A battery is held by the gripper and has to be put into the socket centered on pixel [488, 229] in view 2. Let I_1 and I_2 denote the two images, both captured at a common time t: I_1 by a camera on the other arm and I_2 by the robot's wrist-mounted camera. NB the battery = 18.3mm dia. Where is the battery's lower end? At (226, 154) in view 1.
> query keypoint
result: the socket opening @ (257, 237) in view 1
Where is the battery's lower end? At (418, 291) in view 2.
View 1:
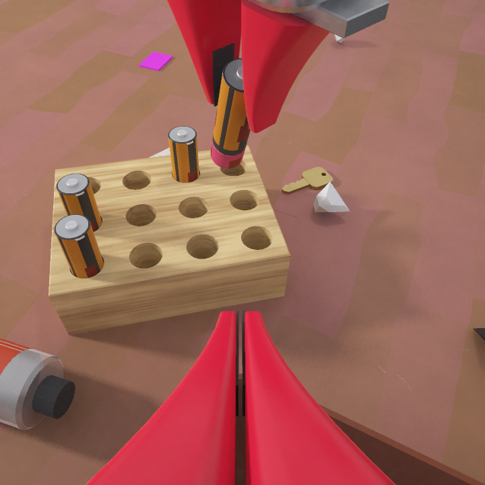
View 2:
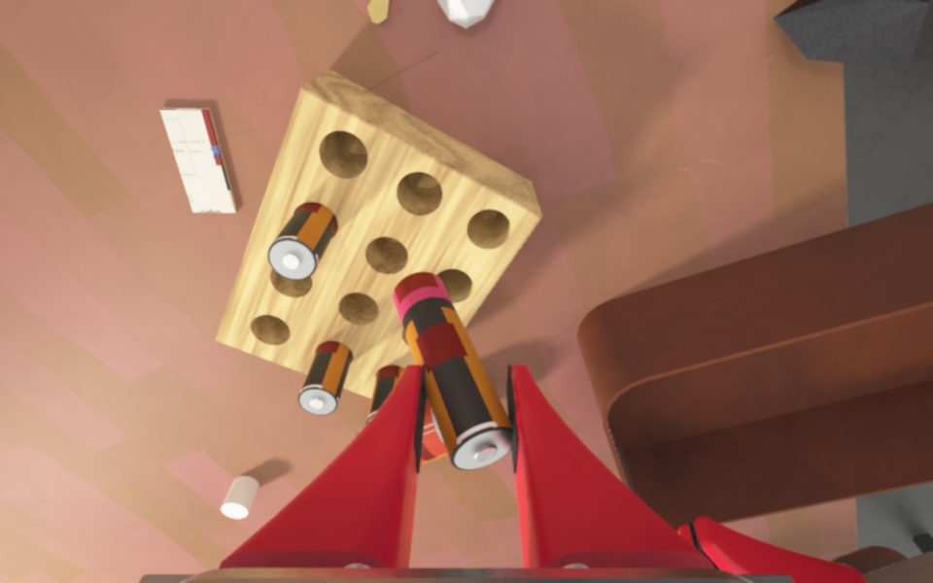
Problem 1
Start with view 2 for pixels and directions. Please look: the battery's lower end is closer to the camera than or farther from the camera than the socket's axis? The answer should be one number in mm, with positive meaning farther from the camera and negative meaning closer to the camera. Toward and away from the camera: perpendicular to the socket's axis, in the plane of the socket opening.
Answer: 2.0
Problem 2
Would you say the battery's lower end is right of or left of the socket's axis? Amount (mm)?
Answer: 26.8 mm left
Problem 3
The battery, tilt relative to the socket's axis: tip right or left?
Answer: left
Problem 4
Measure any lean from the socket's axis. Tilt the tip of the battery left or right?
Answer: Right
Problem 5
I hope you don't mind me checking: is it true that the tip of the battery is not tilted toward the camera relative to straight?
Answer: No
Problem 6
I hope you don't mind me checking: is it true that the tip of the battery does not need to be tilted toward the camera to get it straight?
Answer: Yes
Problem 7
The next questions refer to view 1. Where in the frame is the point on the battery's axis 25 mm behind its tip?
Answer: (232, 128)
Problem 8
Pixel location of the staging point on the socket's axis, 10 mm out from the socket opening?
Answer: (257, 226)
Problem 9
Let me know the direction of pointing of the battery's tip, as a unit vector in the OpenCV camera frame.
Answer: [-0.14, 0.35, 0.93]
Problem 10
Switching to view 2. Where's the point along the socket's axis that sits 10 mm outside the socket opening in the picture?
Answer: (489, 240)
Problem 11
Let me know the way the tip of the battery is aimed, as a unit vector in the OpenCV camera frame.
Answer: [-0.33, -0.62, 0.71]
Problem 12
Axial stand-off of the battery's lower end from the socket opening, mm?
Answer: 47.8 mm
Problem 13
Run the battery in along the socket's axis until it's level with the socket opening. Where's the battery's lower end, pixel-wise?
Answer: (427, 231)
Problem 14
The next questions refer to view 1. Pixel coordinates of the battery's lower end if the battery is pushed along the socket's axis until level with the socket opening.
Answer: (227, 214)
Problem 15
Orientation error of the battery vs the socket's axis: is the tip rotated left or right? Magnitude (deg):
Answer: 8 degrees left
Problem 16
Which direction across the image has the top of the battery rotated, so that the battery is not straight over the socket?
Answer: Right
